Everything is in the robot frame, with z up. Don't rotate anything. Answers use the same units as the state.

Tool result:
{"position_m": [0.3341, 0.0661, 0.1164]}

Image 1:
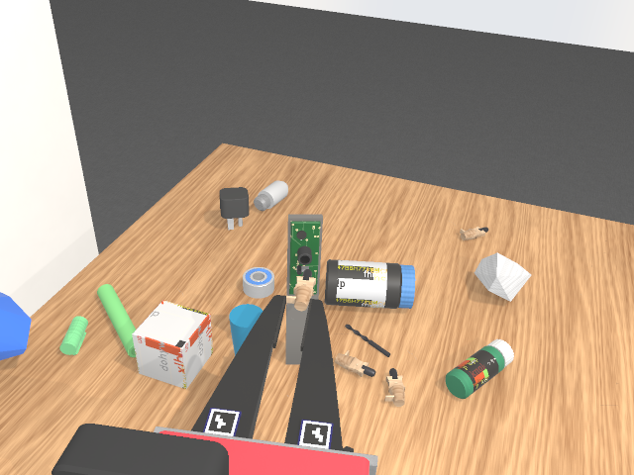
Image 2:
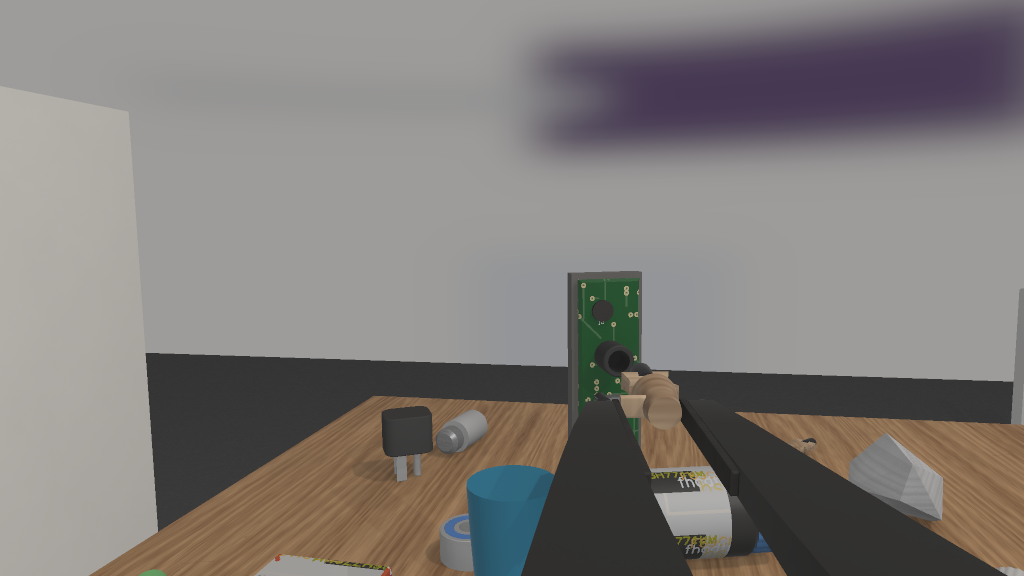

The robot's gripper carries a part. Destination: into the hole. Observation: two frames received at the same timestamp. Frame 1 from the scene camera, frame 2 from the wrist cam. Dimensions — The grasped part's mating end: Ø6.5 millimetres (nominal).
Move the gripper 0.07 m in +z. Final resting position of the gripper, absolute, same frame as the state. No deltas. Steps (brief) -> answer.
Now at [0.3341, 0.0661, 0.1164]
Move by [0.0000, 0.0000, 0.0700]
x: 0.3341 + 0.0000 = 0.3341
y: 0.0661 + 0.0000 = 0.0661
z: 0.1164 + 0.0700 = 0.1864
Answer: [0.3341, 0.0661, 0.1864]
